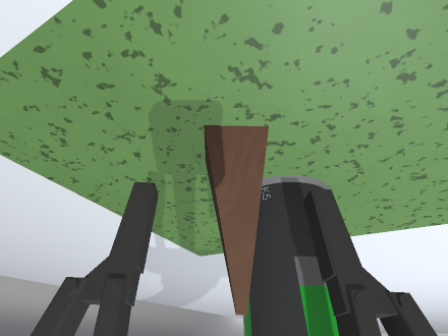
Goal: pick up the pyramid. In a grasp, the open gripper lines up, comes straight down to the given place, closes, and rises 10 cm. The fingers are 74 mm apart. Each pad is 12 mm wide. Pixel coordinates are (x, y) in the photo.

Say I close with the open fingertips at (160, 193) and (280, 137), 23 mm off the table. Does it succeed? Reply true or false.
false
